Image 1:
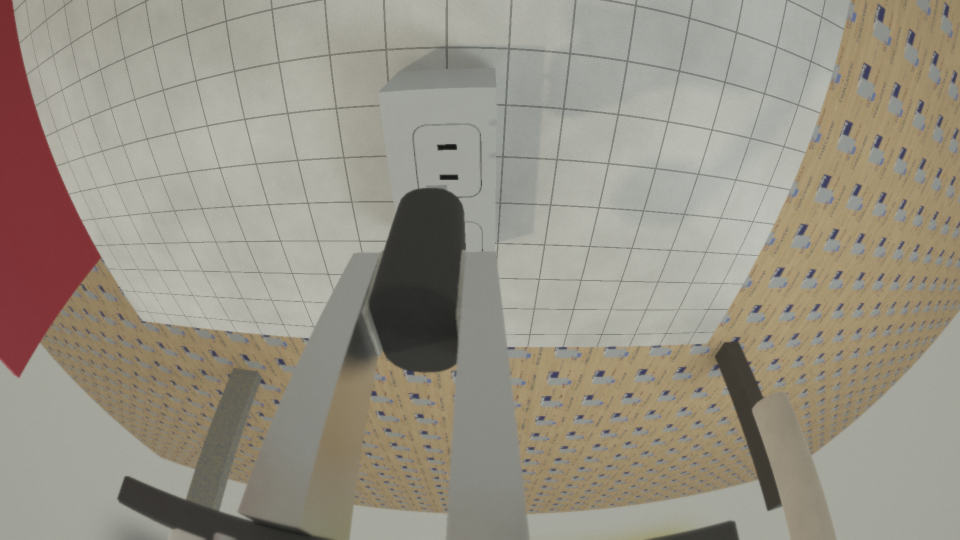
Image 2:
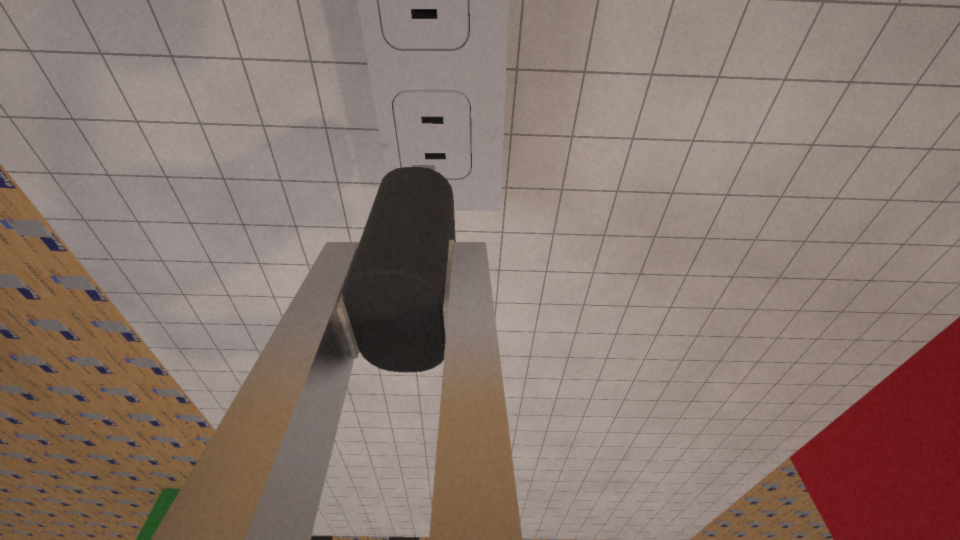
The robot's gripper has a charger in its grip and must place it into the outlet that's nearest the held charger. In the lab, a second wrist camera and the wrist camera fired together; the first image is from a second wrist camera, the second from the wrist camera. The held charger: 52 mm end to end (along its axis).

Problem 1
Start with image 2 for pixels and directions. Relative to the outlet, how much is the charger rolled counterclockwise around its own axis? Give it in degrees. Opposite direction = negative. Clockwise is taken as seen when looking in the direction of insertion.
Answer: 0

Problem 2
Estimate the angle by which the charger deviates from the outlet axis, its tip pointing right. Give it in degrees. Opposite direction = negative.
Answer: 0

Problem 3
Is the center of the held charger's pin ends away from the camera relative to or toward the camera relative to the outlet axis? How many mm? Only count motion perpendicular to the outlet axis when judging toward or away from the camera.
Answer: 0 mm
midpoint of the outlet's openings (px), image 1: (447, 162)
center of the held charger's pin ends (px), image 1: (438, 204)
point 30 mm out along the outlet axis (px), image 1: (439, 204)
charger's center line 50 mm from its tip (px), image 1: (417, 329)
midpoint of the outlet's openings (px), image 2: (433, 138)
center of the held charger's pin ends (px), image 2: (425, 187)
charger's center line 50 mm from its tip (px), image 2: (398, 323)
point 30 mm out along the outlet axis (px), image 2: (425, 185)
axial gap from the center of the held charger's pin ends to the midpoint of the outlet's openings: 31 mm
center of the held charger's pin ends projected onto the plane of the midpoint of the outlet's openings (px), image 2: (434, 139)
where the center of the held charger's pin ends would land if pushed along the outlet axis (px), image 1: (447, 162)
